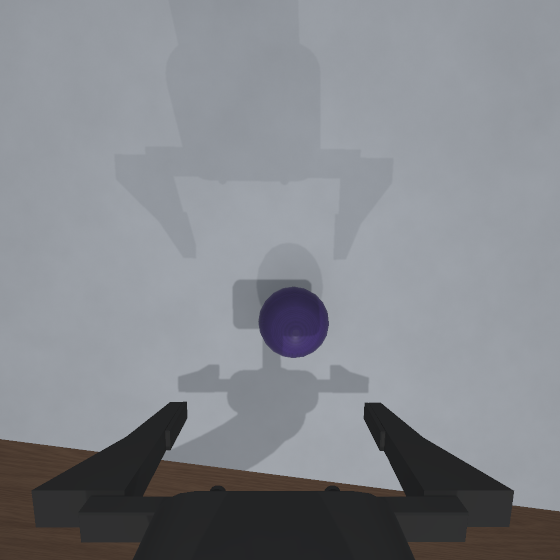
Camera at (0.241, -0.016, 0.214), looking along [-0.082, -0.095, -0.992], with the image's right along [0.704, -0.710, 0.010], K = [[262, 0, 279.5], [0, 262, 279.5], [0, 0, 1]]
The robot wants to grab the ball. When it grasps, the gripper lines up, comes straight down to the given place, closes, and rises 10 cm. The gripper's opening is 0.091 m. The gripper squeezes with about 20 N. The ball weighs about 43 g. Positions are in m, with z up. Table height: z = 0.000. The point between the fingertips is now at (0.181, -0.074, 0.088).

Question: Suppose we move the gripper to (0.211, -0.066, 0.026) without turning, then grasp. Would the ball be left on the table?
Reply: No

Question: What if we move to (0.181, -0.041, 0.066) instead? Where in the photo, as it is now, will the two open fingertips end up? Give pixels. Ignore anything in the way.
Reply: (158, 349) and (313, 350)

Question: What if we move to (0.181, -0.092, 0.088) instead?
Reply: (214, 432) and (387, 433)

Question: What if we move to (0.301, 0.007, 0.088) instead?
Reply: (234, 113) and (436, 116)

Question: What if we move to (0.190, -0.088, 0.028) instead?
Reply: (238, 364) and (359, 364)
